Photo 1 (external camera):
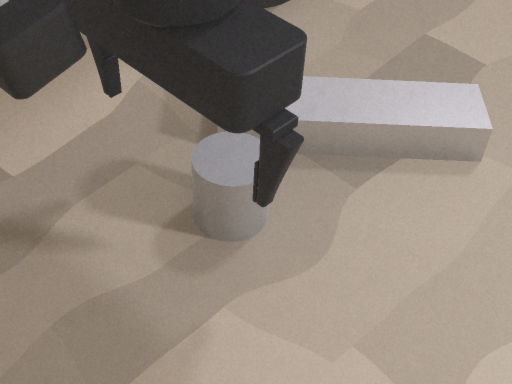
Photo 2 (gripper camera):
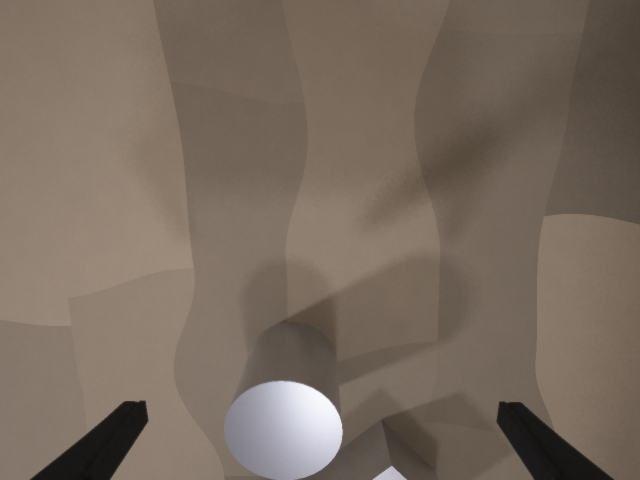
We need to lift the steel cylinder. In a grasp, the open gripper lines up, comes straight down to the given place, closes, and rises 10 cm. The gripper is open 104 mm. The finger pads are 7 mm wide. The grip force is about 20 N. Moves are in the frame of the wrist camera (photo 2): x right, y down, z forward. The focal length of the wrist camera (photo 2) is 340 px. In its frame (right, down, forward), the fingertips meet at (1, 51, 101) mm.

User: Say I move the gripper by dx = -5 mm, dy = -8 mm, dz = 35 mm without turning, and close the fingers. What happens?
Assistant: A finger catches its edge, and pushes it aside.

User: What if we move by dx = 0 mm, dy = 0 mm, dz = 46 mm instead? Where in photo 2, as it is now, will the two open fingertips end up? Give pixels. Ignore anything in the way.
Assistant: (201, 357) and (441, 357)

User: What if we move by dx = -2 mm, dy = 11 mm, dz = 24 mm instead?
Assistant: (173, 408) and (456, 409)
